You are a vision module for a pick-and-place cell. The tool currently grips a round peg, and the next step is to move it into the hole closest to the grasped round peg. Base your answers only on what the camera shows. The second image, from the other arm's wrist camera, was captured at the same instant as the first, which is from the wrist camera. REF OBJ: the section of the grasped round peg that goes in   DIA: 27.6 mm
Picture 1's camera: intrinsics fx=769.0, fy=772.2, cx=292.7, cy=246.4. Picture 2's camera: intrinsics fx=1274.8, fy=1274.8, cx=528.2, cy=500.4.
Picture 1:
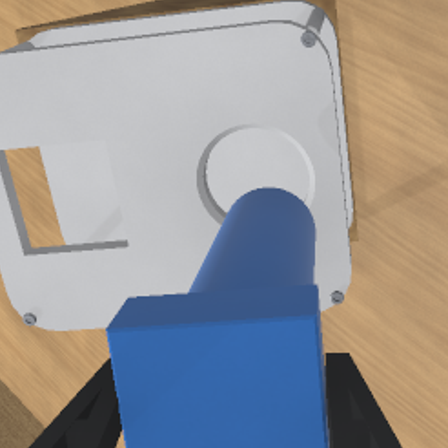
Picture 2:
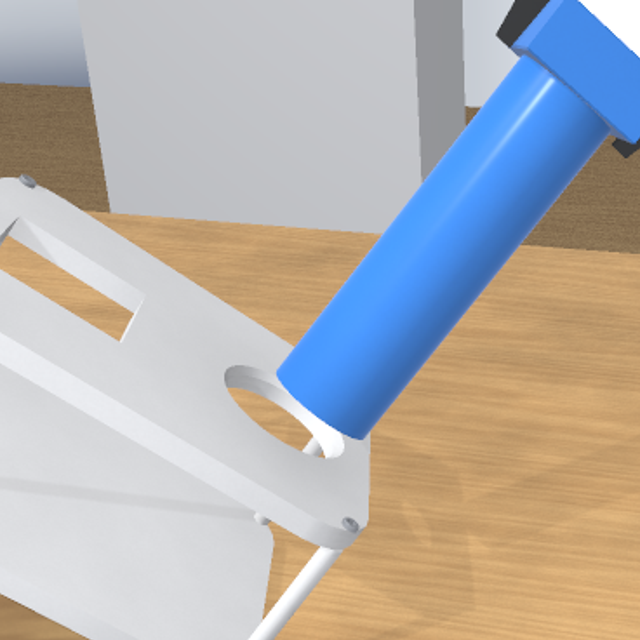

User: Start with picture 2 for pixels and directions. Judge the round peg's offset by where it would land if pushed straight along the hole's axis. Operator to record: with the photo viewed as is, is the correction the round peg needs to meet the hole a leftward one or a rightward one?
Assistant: Leftward
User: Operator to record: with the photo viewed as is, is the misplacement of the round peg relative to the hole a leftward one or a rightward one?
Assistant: Rightward
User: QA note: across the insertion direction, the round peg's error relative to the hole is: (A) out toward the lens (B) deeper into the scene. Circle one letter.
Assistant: A
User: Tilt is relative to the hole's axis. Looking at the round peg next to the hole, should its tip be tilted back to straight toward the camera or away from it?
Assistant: Its tip should be tilted back away from the camera.
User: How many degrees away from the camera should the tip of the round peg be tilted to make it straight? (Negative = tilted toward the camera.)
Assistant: 8°
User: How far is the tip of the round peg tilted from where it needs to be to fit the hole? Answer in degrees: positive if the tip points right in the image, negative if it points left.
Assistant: -2°
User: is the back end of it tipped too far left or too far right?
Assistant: right
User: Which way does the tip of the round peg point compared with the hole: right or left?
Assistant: Left
